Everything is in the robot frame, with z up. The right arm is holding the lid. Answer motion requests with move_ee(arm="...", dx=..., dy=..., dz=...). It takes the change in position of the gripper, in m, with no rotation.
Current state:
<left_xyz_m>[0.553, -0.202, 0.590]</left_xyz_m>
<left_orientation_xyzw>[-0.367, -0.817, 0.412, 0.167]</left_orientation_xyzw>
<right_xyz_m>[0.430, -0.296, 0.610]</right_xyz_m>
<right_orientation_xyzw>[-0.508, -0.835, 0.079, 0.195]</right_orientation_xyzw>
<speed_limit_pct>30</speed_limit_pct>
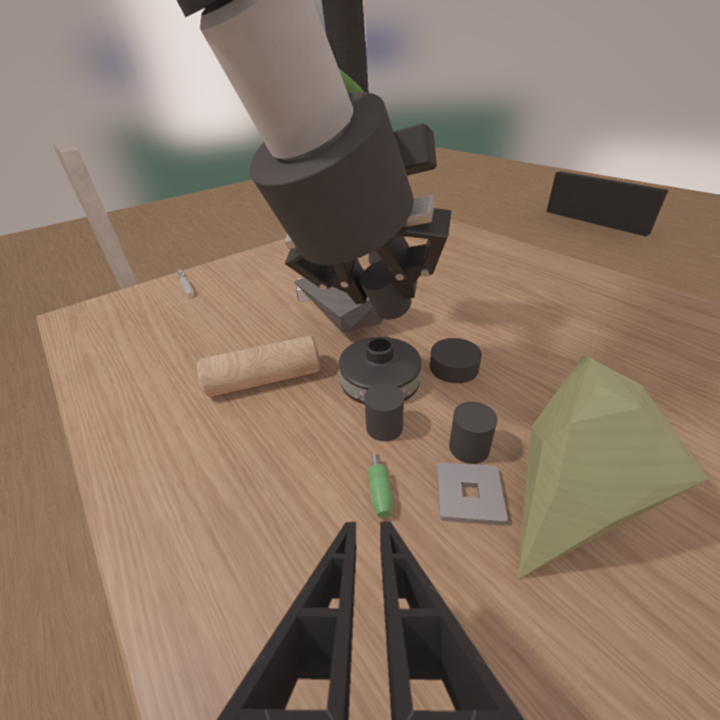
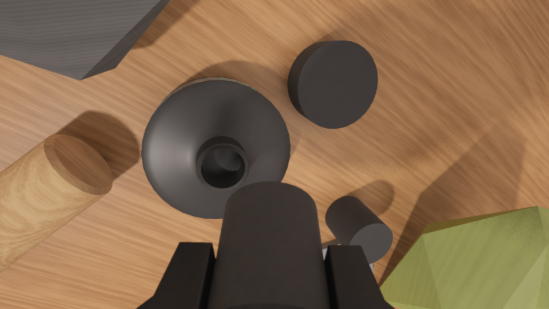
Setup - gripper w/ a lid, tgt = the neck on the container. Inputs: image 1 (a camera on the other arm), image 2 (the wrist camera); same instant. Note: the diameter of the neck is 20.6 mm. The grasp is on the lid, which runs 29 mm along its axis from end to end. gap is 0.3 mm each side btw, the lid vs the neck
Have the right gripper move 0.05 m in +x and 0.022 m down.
move_ee(arm="right", dx=0.050, dy=0.000, dz=-0.022)
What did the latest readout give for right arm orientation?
[-0.508, -0.835, 0.079, 0.195]
